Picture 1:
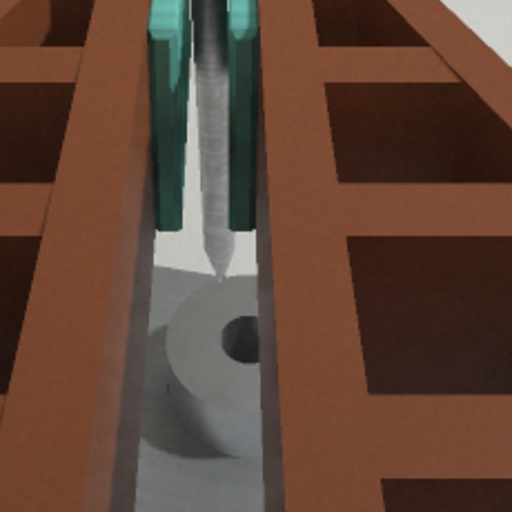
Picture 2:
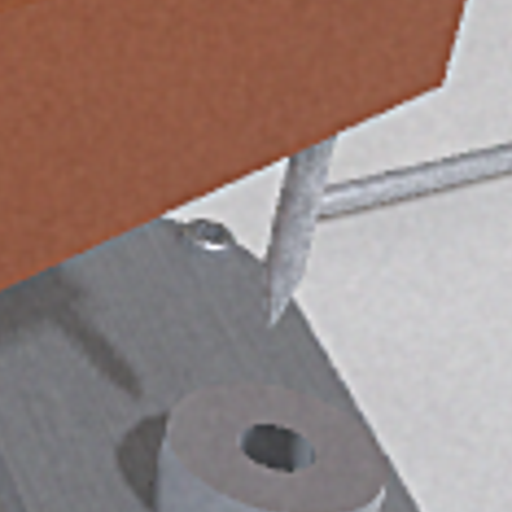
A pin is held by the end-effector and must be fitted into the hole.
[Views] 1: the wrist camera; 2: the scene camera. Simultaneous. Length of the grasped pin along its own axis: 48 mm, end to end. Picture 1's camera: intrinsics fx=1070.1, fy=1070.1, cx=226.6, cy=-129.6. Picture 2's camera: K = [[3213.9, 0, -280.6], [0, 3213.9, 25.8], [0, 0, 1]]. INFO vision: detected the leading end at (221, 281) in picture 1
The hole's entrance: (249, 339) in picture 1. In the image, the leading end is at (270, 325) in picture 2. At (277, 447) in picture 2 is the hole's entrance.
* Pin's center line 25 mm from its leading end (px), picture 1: (210, 38)
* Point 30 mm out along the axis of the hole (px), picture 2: (380, 60)
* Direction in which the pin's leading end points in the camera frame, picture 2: [-0.12, 0.88, 0.45]
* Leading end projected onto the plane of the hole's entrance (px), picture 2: (243, 428)
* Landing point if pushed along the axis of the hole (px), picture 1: (221, 349)

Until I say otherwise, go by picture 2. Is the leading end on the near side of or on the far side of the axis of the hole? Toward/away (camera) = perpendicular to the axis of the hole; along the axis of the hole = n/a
Far side

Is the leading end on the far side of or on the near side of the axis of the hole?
Far side

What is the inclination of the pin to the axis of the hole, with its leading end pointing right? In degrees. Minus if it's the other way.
+1

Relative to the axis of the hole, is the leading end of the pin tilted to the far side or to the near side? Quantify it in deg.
Near side, 1°

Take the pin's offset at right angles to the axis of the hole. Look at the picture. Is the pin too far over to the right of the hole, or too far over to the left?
left

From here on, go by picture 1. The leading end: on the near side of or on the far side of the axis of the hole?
Near side

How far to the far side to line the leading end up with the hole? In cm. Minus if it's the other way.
+0.12
